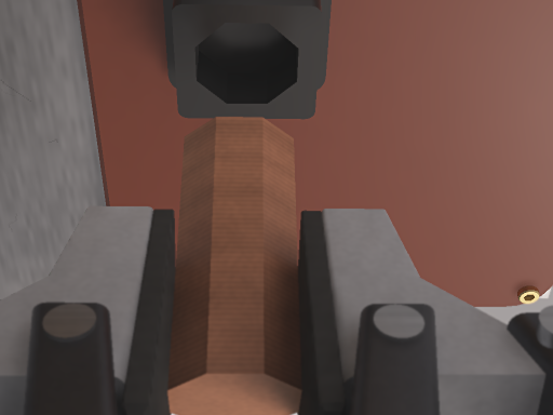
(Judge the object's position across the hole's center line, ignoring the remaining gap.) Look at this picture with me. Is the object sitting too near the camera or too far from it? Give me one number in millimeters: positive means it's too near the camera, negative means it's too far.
-2.9 mm
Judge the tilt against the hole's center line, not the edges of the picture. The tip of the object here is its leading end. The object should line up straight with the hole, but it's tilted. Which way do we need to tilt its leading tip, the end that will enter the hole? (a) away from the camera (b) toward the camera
a
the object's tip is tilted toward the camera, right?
yes
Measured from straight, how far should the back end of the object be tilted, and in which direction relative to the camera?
9°, toward the camera
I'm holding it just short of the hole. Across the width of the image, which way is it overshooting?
To the left.
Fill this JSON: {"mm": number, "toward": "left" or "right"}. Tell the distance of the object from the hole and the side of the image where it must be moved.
{"mm": 0.9, "toward": "right"}
